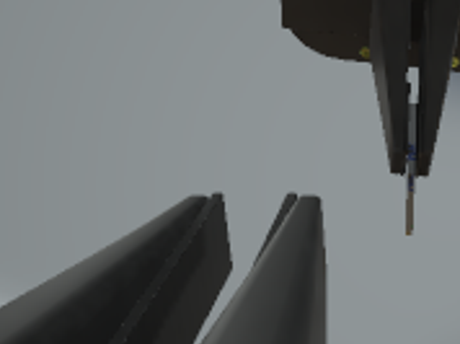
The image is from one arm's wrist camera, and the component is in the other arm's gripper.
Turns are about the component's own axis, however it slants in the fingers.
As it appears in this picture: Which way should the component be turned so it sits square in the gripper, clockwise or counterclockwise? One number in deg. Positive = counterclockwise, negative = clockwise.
-5
